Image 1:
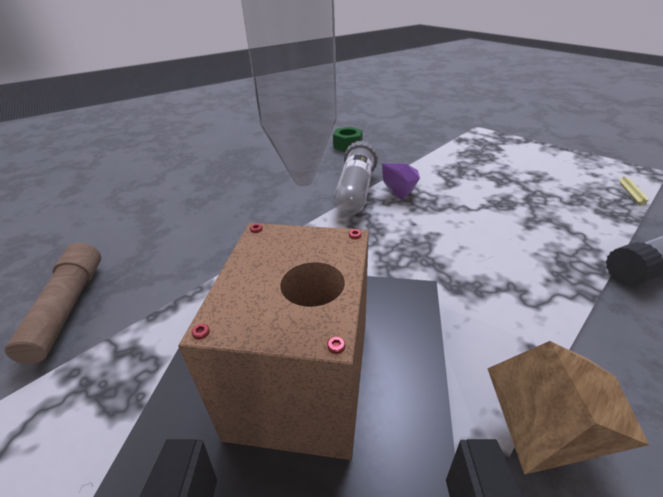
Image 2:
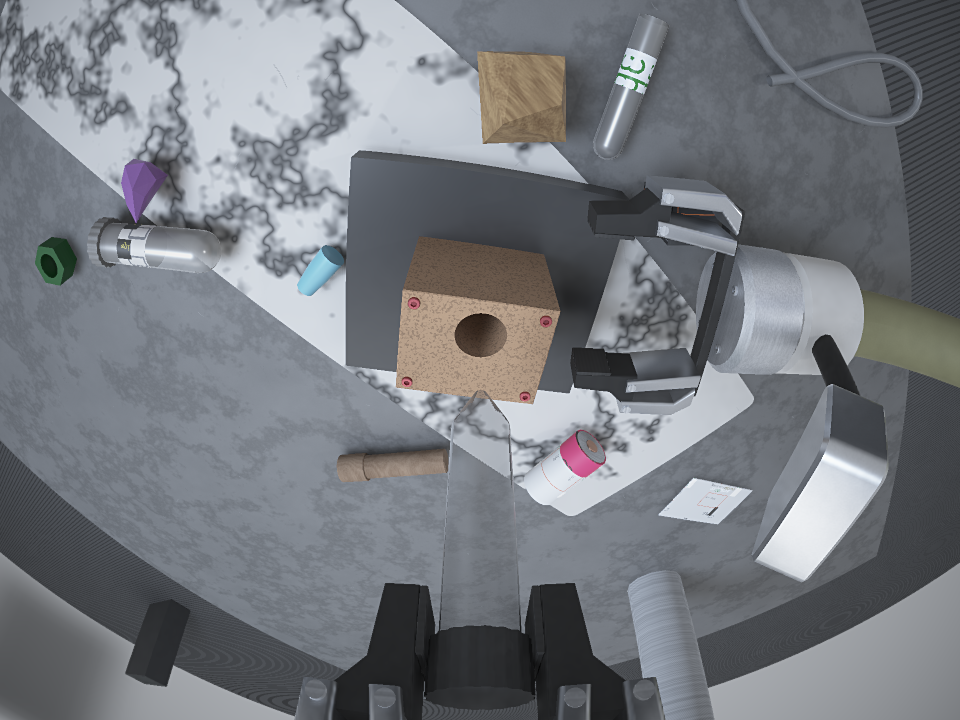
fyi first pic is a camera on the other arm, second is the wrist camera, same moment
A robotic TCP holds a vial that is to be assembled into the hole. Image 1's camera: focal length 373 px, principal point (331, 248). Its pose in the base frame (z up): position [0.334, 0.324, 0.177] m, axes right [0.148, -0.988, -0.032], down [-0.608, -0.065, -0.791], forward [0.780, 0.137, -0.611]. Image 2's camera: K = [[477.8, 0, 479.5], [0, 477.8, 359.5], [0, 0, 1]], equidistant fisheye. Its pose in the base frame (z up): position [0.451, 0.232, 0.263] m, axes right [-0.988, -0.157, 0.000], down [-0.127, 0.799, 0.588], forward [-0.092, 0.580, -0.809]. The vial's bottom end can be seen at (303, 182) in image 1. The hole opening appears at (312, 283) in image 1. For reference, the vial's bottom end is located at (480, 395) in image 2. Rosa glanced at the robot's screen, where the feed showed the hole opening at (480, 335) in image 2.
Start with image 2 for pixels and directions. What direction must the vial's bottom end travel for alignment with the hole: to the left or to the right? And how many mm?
0.0 mm
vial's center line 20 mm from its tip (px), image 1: (298, 115)
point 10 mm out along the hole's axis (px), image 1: (310, 262)
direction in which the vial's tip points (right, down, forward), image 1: [0.03, 0.79, 0.61]
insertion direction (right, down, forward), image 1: [0.03, 0.79, 0.61]
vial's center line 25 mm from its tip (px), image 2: (480, 442)
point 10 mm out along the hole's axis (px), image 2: (480, 348)
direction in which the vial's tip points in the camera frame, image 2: [0.00, -0.59, 0.81]
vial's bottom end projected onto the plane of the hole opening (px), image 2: (480, 335)
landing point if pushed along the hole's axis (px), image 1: (312, 282)
